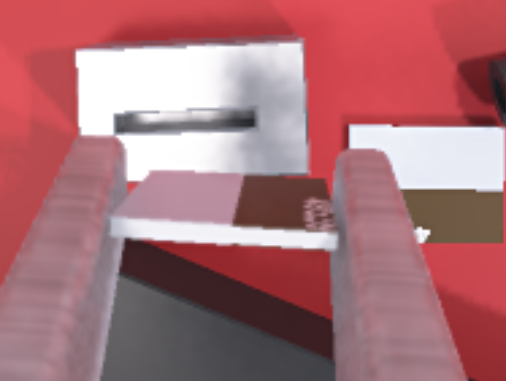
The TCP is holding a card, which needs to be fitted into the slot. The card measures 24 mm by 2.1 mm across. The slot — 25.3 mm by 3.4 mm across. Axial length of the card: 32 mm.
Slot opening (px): (185, 121)
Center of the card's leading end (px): (237, 180)
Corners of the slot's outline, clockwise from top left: (115, 115), (255, 109), (256, 127), (116, 133)
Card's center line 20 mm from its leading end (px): (229, 210)
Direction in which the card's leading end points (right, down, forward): [0.05, 0.01, 1.00]
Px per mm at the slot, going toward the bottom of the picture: 5.5
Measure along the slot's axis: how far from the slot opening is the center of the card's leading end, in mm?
Unclear when looking along the axis: about 28 to 47 mm. A side view would help.
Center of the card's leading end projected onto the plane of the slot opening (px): (240, 138)
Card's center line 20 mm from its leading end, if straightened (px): (235, 213)
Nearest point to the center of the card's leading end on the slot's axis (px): (166, 158)
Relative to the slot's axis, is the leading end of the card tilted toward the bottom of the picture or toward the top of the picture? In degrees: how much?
1° down
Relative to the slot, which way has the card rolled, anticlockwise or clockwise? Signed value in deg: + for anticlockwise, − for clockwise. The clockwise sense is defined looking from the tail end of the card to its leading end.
-5
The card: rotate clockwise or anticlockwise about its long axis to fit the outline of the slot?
Anticlockwise
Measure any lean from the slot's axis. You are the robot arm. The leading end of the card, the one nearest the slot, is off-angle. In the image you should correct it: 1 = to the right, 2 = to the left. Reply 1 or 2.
2
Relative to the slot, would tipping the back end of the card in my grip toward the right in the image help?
Yes
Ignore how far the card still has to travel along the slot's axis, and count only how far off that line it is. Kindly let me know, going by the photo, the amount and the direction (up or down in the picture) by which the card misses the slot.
Down, 3.1 mm
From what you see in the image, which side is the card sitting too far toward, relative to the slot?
The right
